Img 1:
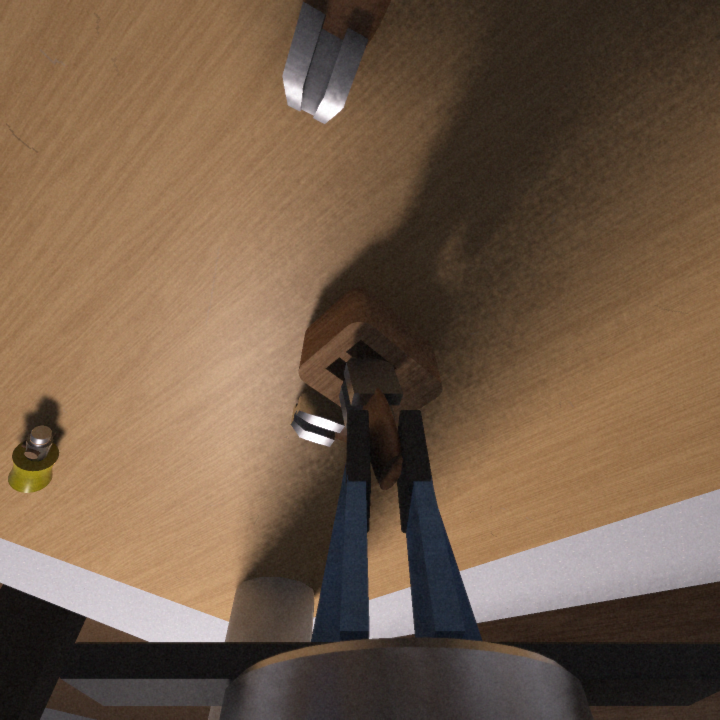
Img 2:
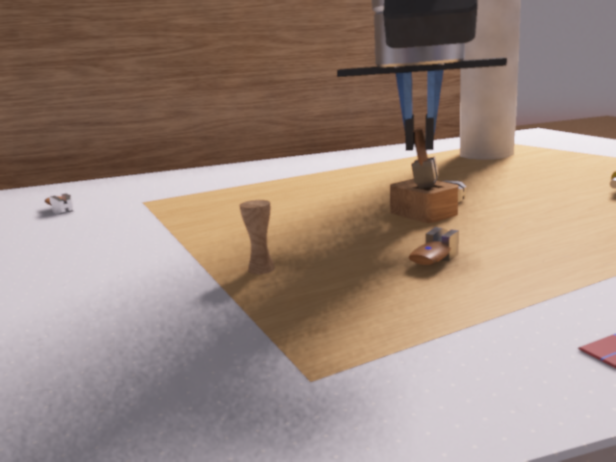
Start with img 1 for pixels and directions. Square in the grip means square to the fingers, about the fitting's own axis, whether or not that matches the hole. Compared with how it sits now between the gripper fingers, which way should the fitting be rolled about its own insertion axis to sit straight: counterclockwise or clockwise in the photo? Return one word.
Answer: counterclockwise

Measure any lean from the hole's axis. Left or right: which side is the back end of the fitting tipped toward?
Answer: Right

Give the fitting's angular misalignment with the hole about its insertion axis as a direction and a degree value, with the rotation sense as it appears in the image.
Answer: anticlockwise 33.9 deg

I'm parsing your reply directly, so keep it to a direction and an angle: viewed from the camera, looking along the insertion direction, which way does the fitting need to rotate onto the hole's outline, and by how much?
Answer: clockwise 33.9°
